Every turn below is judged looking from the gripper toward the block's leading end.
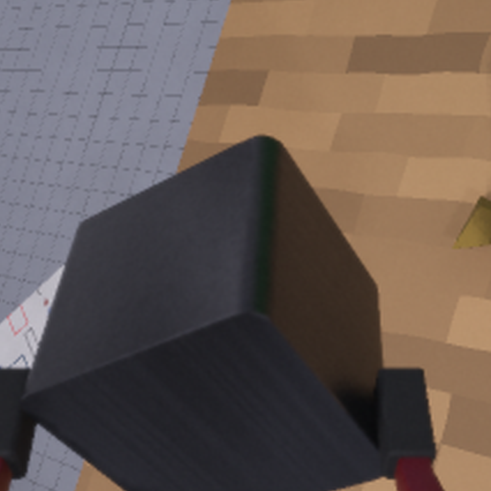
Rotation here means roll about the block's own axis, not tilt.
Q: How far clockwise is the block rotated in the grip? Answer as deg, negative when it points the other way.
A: -31

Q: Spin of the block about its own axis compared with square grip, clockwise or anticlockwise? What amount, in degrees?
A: 31° anticlockwise
